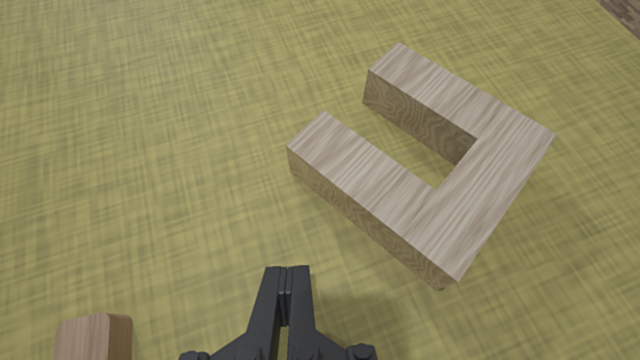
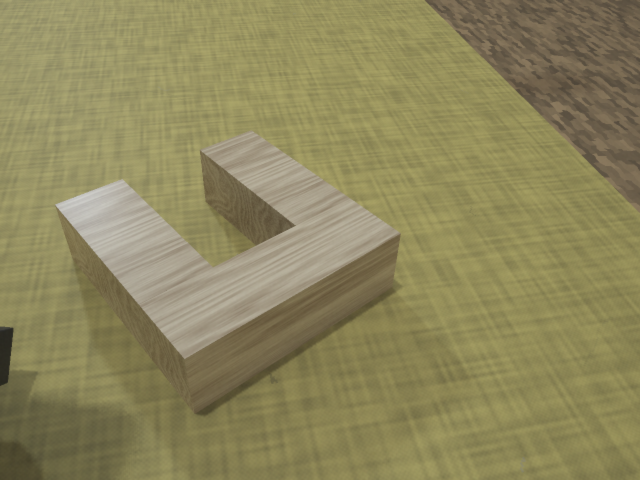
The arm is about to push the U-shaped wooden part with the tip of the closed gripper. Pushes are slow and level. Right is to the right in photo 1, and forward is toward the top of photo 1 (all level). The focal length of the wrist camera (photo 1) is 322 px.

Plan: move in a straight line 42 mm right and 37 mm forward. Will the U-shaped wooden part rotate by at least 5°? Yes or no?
No
